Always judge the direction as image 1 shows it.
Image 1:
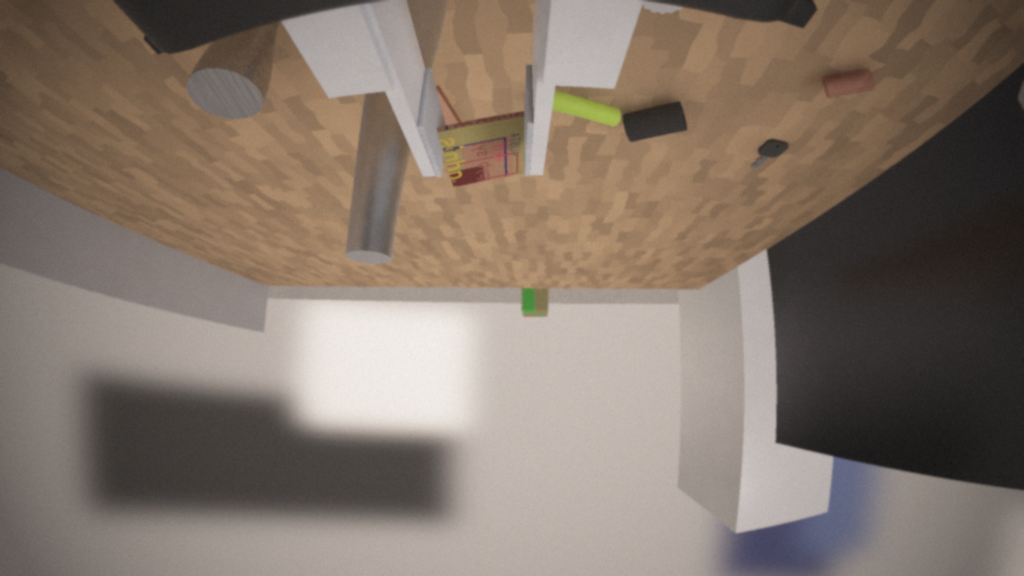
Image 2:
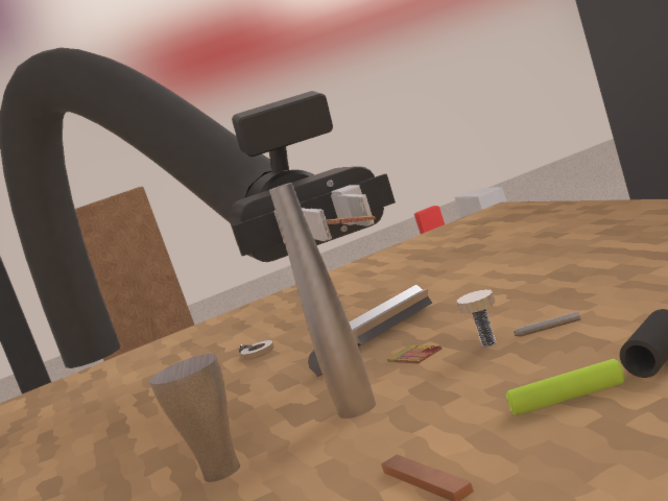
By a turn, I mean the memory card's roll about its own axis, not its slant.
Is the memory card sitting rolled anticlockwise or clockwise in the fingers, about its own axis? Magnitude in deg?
12° anticlockwise

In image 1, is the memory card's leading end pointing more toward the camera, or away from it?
Away
